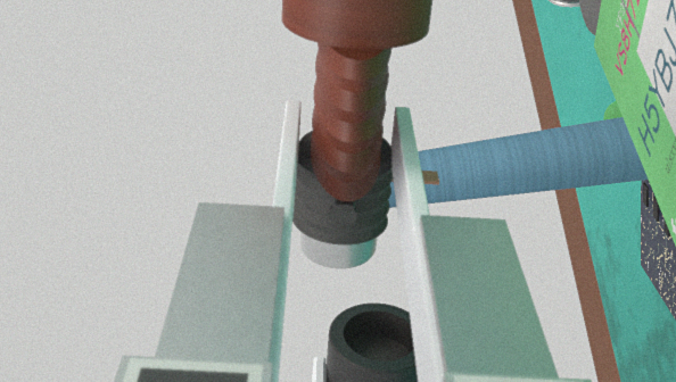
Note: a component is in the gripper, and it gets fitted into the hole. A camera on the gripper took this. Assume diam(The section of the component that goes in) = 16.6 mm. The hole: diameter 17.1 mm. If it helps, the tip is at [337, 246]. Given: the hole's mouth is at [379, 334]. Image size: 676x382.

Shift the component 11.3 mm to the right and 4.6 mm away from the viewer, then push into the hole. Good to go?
Yes. It's already straight, so go ahead.
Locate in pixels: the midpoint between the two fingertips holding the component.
[346, 127]
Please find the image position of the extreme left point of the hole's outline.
[343, 330]
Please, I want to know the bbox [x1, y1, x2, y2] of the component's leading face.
[300, 225, 373, 268]
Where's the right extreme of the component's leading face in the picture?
[374, 250]
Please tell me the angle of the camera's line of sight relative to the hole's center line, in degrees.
49
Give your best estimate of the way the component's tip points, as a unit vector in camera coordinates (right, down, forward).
[-0.06, 0.90, 0.43]
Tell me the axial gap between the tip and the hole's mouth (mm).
26.6
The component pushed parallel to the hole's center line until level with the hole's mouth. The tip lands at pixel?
[329, 342]
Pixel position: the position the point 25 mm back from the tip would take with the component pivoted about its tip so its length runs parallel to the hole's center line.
[345, 143]
